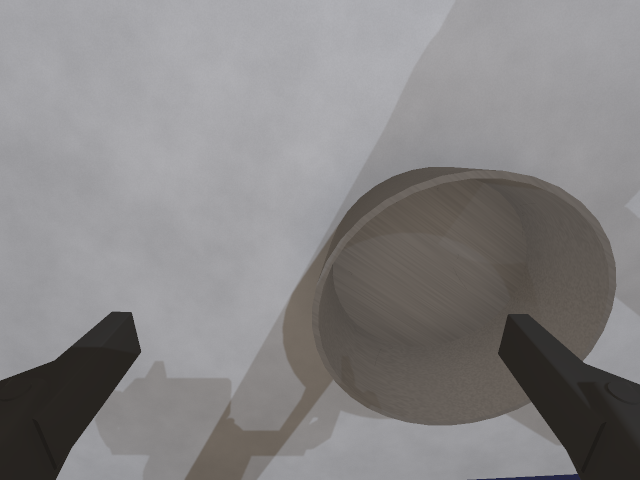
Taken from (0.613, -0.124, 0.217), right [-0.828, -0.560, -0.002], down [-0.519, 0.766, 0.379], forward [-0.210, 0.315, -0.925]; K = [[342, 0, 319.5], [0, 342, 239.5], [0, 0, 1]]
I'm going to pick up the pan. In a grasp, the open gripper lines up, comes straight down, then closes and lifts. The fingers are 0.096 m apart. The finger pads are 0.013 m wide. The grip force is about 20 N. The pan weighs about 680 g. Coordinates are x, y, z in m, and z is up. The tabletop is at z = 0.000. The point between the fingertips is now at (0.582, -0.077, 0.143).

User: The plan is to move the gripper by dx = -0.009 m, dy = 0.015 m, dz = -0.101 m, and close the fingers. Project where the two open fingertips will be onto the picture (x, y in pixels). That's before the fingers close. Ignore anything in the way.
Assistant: (232, 243) and (404, 244)

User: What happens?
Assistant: It swings in the fingers, since they grip too far from its center of mass.
